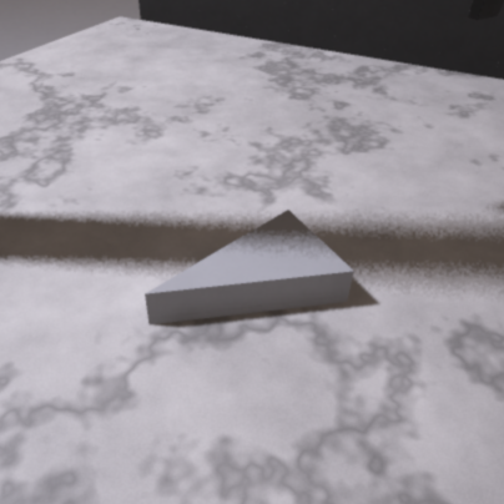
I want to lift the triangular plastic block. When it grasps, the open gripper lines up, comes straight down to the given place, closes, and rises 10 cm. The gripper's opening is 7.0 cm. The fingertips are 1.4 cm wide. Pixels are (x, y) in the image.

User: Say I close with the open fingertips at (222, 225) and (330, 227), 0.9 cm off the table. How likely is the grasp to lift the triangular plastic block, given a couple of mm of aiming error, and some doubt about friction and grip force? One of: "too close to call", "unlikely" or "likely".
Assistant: too close to call
